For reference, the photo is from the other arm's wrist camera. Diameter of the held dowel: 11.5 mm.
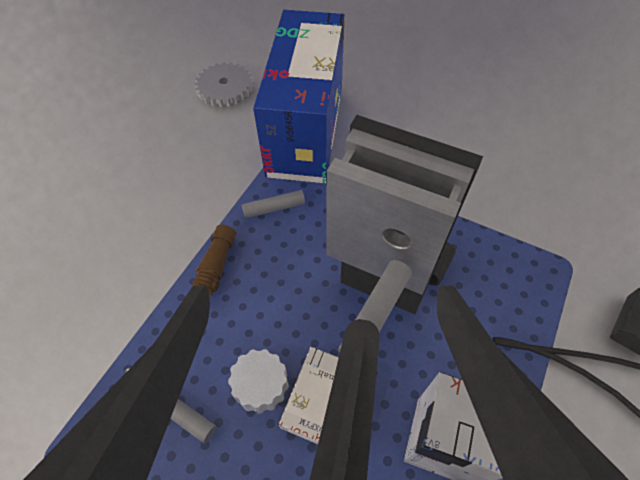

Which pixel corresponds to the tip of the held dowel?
(400, 268)
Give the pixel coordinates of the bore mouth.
(396, 239)
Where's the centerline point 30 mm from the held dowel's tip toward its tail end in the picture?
(370, 319)
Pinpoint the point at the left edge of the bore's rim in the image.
(382, 233)
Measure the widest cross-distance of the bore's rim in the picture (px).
30 px
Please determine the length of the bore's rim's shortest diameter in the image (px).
16 px
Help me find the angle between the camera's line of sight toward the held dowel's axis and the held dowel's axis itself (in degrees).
61°
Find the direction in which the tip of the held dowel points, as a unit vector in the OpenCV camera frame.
[0.51, -0.73, 0.45]
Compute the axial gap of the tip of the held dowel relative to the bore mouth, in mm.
4.5 mm
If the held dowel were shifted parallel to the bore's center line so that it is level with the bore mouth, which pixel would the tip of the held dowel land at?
(403, 260)
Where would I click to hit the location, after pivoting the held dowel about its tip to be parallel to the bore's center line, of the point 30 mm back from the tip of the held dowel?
(376, 322)
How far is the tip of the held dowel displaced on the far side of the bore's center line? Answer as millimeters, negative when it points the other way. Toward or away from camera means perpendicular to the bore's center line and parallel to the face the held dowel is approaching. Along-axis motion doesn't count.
+14.8
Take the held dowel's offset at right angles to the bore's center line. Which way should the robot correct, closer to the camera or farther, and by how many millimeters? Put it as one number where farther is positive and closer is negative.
-14.8 mm
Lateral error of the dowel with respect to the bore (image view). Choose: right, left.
Right
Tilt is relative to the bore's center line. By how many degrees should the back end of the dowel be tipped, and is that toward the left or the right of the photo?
5°, toward the right.
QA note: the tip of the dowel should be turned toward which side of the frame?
Left
